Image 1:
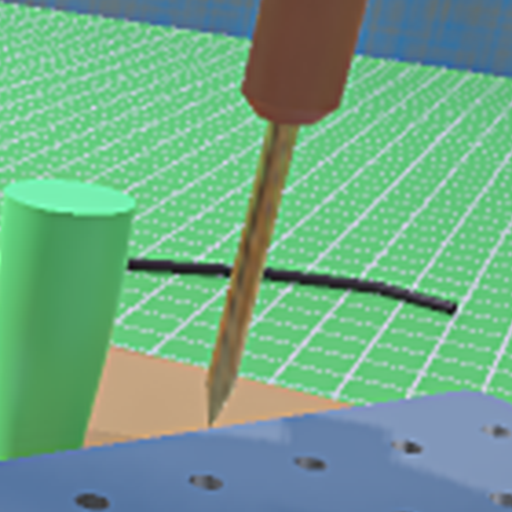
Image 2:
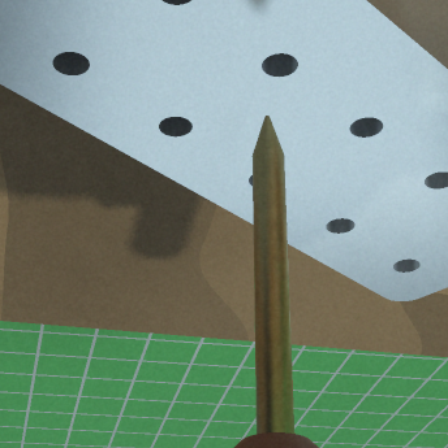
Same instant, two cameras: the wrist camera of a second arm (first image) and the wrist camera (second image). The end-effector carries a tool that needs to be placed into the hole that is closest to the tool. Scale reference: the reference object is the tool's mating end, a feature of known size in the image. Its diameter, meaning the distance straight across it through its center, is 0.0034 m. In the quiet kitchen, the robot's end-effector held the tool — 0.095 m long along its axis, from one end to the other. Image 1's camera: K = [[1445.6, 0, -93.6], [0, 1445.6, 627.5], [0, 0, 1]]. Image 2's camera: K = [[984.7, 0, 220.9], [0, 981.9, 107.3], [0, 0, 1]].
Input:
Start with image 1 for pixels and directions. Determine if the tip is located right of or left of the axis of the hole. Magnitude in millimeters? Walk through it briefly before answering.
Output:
Tip at [210, 425], hole at [206, 482]
Gap along the axis ≈ 8.0 mm
Pushed straight in, it lands at [198, 487]
Its miss has a component of 7.1 px left
Scale that way ≈ 8.44 px/mm
Offset = 7.1 / 8.44 = 0.8 mm
Answer: Left, 0.8 mm
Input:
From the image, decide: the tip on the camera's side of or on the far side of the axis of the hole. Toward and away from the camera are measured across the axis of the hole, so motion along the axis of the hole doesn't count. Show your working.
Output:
Image 1: tip at [210, 425], hole at [206, 482]
Image 2: tip at [267, 116], hole at [279, 65]
Let g be the gap along the axis, d the offset away from image 1's camera, and s the offset to the right in image 1
s ≈ -0.8 mm
In image 1 it looks 6.6 mm out along the axis: 0.92 g + 0.4 d = 6.6
In image 2 it looks -1.8 mm across the axis (right is positive): 1.0 d - 0.1 s = -1.8
Solving: g = 8.0 mm, d = -1.9 mm
Answer: Camera's side
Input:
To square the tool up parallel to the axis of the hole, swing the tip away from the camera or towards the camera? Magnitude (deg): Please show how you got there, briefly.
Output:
If it were straight, the tool would be seen about 69° from end-on
It's seen about 67° from end-on
Its tail end leans 69 - 67 = 2° towards the camera, so its tip points away from the camera
Answer: Towards, 2 degrees
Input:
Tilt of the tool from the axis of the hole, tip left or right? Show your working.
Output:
Tip at [210, 425]
30 mm back along its center line: [273, 167]
If it were straight, that would be at [261, 163]
The difference has a component of 11.8 px right
At about 9.59 px/mm, that's 11.8 / 9.59 = 1.2 mm
Its tail end leans asin(1.2 / 30) = 2° that way, so its tip points left
Answer: Left
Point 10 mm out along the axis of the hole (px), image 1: [221, 404]
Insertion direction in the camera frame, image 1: [-0.08, 0.86, 0.51]
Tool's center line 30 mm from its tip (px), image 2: [274, 386]
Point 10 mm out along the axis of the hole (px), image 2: [285, 135]
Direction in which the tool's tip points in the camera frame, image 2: [0.01, -0.81, 0.58]
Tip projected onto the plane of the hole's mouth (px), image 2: [263, 60]
